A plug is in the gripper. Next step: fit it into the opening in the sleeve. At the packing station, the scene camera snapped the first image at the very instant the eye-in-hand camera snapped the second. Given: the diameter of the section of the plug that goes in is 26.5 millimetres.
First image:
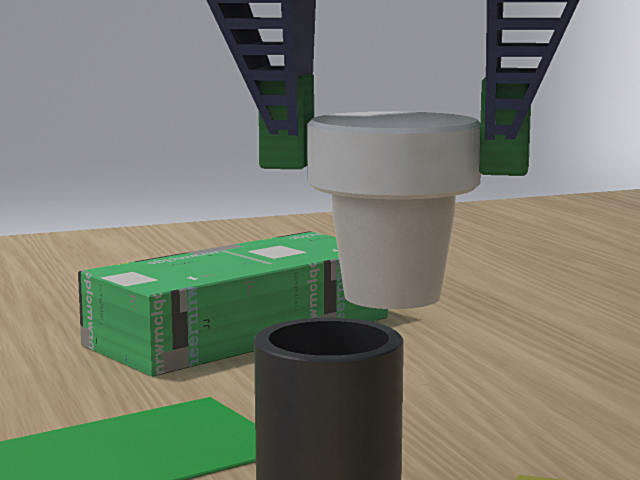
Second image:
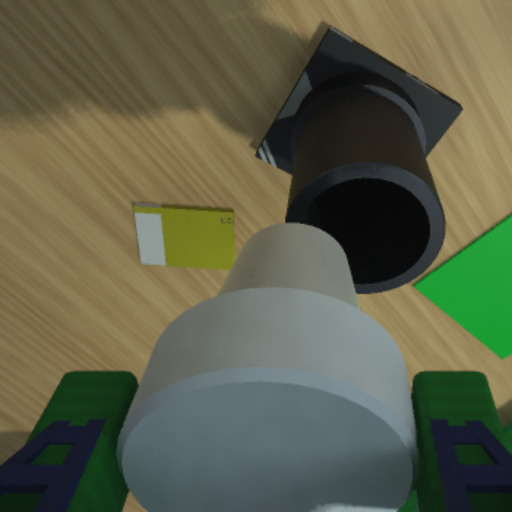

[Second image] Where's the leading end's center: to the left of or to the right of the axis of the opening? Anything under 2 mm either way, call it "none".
left
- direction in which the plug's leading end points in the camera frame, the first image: [0.00, 0.98, 0.20]
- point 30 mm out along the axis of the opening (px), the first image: (328, 205)
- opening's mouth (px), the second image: (365, 234)
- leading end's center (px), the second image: (292, 268)
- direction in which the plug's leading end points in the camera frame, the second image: [0.00, -0.47, 0.88]
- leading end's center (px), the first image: (392, 296)
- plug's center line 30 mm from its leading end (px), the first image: (394, 160)
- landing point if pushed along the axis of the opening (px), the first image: (391, 340)
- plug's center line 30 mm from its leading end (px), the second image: (276, 412)
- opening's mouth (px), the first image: (328, 337)
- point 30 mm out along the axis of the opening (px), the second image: (374, 350)
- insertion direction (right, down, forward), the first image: [0.00, 0.98, 0.20]
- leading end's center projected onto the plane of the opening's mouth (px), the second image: (296, 236)
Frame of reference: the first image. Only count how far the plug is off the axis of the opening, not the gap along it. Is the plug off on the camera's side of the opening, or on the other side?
the camera's side
